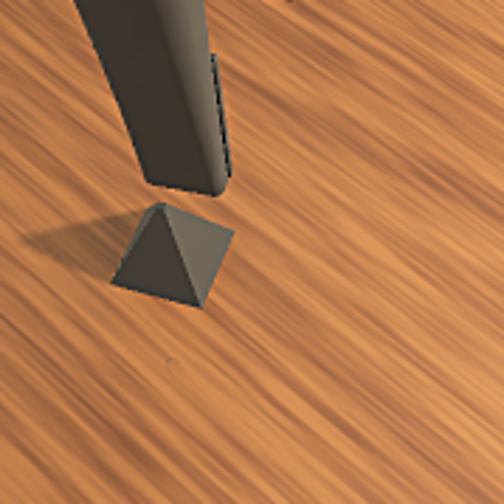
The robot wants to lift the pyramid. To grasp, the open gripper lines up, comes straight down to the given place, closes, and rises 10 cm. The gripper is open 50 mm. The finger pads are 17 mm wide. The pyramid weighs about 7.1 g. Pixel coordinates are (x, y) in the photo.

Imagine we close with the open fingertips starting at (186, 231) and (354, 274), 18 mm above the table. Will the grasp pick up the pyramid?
No
